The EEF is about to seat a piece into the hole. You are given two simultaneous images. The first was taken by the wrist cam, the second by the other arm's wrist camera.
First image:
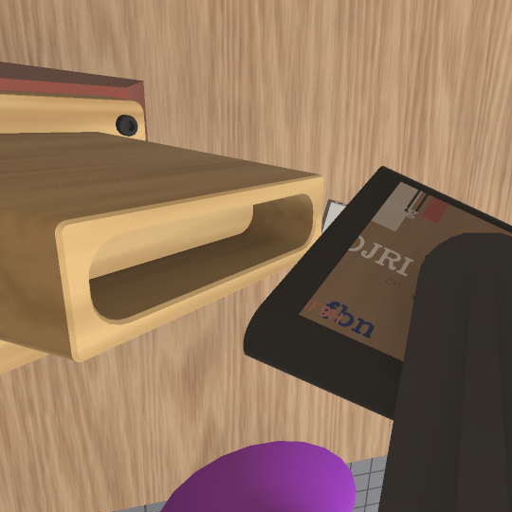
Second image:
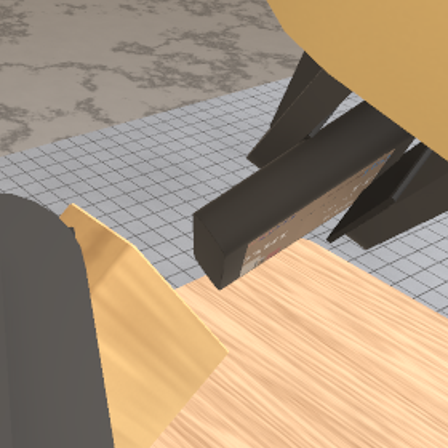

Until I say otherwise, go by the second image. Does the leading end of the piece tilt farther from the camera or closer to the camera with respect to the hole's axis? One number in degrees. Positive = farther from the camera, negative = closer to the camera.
2

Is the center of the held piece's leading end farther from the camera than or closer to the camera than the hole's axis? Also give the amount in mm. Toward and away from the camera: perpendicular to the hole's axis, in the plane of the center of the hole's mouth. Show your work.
The second image: leading end at (207, 256), hole at (157, 283)
The first image: leading end at (326, 245), hole at (235, 243)
Let g be the gap along the axis, d the offset away from the second image's camera, and s the offset to the right in the second image
s ≈ 4.1 mm
In the second image it looks 10.5 mm out along the axis: 1.0 g - 0.09 d = 10.5
In the first image it looks -3.0 mm across the axis (down is positive): -0.79 d + 0.62 s = -3.0
Solving: g = 11.1 mm, d = 7.0 mm
=> farther, 7.0 mm

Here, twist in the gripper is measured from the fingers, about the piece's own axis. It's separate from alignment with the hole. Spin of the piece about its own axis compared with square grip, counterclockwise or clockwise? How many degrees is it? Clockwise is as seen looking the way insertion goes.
clockwise, 11°

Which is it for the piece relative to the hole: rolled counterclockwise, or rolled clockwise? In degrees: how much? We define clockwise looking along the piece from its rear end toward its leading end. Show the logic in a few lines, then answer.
Across its leading end, its midline runs from (193, 236) to (222, 276)
Matched to the hole, that would run from (194, 240) to (221, 272)
So it's rolled about 23° counterclockwise
=> counterclockwise, 23°

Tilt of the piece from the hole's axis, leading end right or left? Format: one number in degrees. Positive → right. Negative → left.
-17

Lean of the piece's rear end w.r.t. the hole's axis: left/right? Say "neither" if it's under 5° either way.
right
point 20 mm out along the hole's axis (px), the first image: (351, 269)
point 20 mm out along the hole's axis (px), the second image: (223, 204)
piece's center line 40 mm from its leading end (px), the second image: (379, 143)
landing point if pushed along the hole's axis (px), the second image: (171, 298)
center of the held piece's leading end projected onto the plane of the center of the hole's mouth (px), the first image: (267, 232)

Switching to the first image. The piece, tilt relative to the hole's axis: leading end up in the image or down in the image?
up

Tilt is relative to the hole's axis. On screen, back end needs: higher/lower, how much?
Higher, 12°
